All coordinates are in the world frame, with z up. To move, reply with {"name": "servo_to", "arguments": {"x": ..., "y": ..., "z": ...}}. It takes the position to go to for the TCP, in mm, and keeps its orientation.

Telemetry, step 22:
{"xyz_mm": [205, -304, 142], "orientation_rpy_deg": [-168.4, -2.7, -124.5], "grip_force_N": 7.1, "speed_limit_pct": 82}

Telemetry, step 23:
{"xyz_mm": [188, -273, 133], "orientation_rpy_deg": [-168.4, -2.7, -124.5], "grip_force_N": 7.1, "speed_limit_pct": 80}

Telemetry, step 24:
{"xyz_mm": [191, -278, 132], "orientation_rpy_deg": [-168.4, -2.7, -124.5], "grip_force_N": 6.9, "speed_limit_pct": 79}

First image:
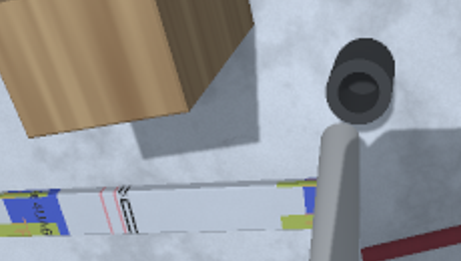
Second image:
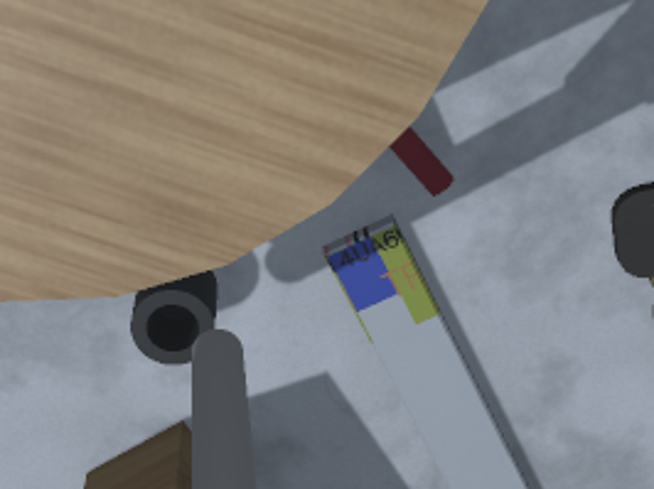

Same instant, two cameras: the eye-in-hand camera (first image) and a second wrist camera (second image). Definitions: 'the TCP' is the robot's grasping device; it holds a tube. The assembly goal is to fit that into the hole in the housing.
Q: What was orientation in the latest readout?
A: [-168.4, -2.7, -124.5]

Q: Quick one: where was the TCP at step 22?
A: [205, -304, 142]
